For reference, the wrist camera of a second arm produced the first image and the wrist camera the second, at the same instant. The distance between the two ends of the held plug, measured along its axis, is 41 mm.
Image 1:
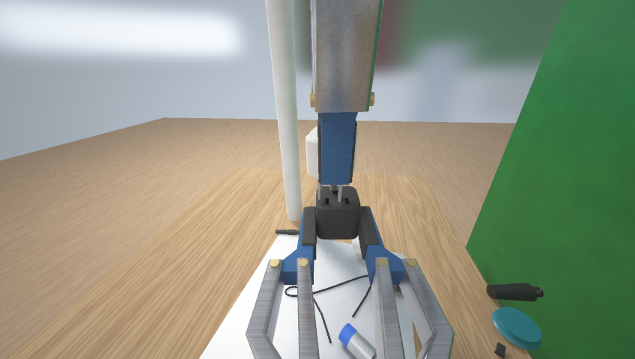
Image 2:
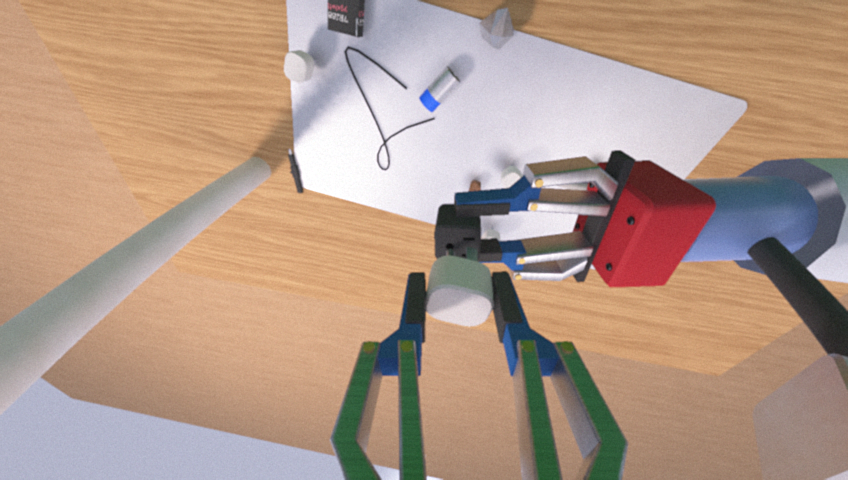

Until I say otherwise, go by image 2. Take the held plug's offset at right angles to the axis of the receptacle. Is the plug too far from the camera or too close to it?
Too far from the camera, by 3 mm.

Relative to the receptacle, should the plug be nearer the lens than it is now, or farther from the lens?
Nearer

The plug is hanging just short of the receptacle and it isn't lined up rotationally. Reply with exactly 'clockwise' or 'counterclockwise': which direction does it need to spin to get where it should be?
counterclockwise

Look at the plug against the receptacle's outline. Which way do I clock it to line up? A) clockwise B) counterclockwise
B

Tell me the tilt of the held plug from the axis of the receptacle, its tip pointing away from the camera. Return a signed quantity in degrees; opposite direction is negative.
0

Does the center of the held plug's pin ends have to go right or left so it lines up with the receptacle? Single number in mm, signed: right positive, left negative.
0

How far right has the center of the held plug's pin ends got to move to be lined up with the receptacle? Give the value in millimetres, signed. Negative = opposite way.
0
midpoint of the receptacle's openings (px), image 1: (336, 196)
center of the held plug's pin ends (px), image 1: (331, 194)
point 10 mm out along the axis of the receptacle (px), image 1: (337, 183)
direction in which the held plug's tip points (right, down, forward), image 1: [0.02, 0.87, 0.49]
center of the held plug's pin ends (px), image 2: (460, 253)
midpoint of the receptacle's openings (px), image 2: (459, 247)
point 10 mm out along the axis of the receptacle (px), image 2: (459, 257)
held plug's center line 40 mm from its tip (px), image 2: (458, 306)
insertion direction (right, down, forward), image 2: [0.13, -0.60, 0.79]
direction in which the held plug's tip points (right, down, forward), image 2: [0.12, -0.60, 0.79]
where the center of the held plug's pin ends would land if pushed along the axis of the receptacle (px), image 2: (460, 251)
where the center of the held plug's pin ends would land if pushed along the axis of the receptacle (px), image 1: (331, 197)

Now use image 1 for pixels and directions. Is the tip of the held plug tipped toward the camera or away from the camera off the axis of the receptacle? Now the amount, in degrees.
0°
